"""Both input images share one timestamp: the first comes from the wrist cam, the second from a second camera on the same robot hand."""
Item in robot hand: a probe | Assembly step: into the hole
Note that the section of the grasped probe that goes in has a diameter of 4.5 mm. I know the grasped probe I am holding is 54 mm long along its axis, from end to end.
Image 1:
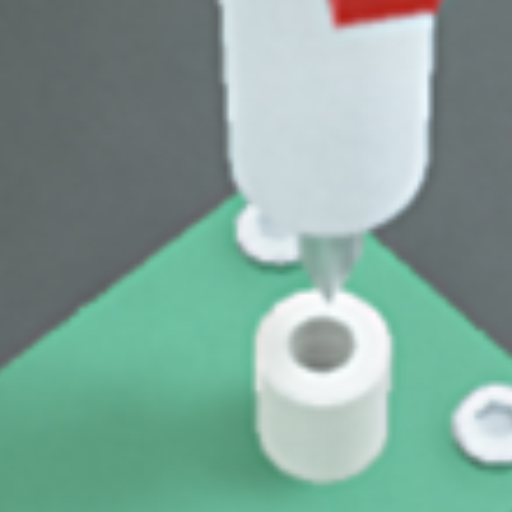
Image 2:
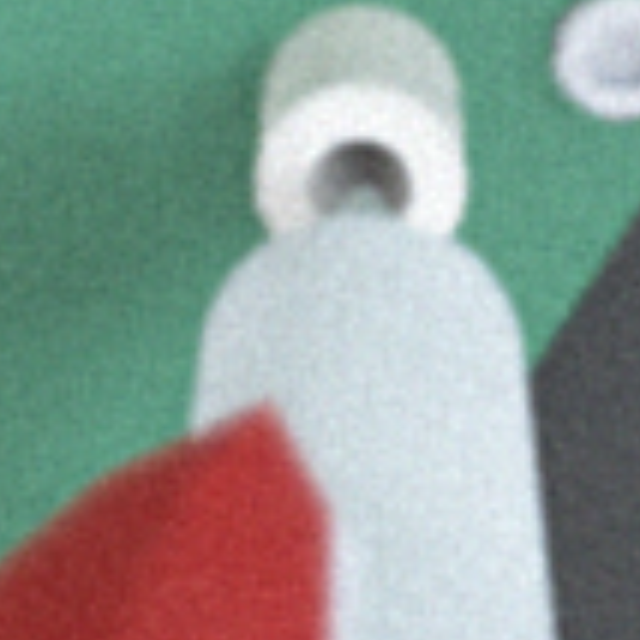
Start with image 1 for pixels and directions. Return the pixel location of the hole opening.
(322, 344)
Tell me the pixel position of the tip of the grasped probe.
(328, 300)
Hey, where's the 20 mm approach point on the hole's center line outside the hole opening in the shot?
(320, 173)
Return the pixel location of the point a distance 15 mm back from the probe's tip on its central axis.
(328, 170)
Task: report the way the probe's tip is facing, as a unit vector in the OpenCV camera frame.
[0.00, 0.48, 0.88]
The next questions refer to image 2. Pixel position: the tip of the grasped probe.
(363, 193)
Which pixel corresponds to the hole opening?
(360, 188)
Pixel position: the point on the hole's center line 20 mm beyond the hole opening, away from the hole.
(357, 393)
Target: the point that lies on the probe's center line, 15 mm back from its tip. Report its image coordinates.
(361, 346)
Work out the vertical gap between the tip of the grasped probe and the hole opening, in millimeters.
4
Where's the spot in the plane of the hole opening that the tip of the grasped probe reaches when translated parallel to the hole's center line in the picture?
(363, 161)
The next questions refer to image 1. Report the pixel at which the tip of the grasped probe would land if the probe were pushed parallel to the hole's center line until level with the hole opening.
(329, 329)
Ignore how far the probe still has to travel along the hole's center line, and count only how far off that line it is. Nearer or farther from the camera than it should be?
farther
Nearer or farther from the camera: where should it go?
nearer
